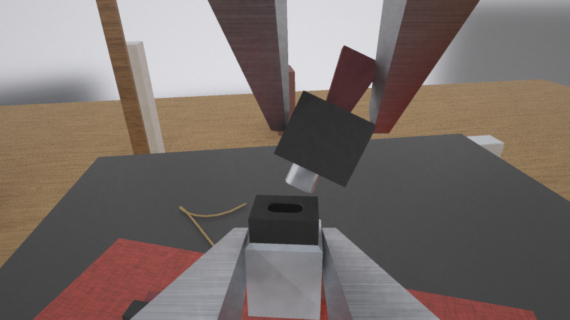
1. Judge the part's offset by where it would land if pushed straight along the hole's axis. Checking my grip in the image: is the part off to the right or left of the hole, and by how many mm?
Right, 5 mm
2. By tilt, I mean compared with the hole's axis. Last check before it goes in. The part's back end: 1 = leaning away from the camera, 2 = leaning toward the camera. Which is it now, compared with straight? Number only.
1
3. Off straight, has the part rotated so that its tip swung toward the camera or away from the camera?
Toward the camera
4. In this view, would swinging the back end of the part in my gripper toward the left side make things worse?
No
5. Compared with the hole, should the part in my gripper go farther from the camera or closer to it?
It should go closer to the camera.
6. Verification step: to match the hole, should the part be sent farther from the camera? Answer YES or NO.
NO
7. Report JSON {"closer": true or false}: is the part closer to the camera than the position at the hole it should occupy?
{"closer": false}
